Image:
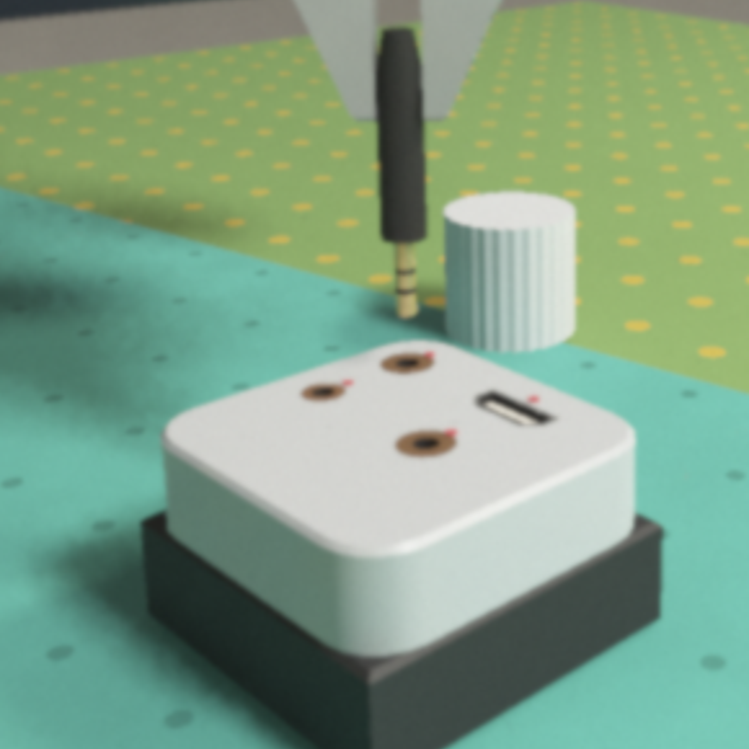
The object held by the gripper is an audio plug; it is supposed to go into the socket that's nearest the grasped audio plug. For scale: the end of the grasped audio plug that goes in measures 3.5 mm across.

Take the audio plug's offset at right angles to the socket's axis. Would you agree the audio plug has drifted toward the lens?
No
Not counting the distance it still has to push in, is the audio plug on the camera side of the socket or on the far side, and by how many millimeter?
On the far side, 3.8 mm.
